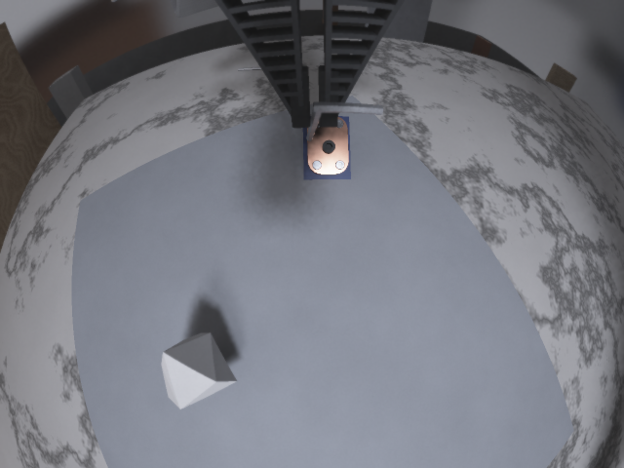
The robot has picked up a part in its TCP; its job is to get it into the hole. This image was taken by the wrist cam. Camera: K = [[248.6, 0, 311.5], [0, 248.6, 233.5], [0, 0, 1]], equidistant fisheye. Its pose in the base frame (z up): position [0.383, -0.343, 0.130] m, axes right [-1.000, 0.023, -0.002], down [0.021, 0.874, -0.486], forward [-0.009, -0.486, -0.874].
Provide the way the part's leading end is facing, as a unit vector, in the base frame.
[0.05, -0.66, -0.75]

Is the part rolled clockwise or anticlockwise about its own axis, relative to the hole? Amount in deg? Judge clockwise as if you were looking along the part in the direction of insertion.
Can't tell exactly from this view: somewhere between 5 deg clockwise and 34 deg anticlockwise. A closer look or another angle would help.

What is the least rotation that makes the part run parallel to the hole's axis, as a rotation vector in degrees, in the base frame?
[2, 2, -2]

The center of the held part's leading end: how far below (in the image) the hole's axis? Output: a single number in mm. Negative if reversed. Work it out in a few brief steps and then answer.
Leading end at [309, 138], hole at [329, 146]
Gap along the axis ≈ 0.2 mm
Pushed straight in, it lands at [309, 138]
Its miss has a component of 7.5 px toward the top of the picture
Scale that way ≈ 1.66 px/mm
Offset = 7.5 / 1.66 = 4.5 mm
Final answer: -4.5

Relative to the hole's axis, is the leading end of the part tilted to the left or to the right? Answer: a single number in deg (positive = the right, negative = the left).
-3

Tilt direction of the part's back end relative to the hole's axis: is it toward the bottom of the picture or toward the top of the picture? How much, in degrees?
down, 2 deg

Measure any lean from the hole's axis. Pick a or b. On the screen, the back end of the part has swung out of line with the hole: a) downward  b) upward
a

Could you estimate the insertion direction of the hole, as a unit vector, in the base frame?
[0.00, -0.63, -0.78]

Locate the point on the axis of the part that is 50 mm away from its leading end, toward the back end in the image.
[316, 116]

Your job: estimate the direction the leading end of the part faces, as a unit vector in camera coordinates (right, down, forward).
[-0.06, -0.21, 0.98]

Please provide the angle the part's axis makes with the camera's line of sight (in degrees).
10 deg
